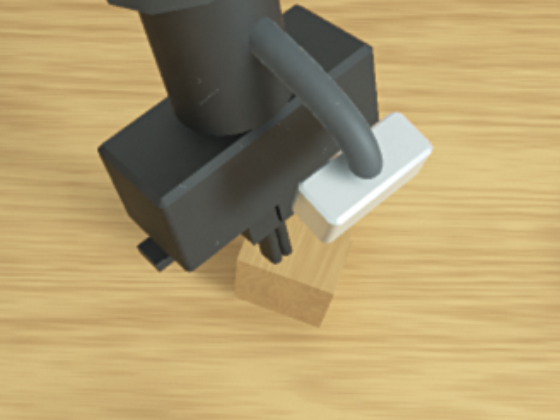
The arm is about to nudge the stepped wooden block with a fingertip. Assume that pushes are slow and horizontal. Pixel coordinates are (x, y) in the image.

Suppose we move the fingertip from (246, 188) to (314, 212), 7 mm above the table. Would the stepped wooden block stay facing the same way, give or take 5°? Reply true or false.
false
